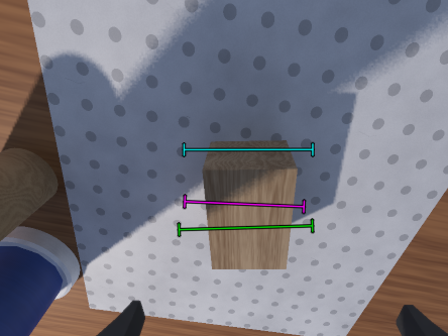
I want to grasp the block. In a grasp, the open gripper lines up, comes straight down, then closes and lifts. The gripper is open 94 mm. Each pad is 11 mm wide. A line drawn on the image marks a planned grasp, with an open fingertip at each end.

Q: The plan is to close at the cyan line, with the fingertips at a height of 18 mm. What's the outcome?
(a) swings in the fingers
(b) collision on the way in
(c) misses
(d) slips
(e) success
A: e
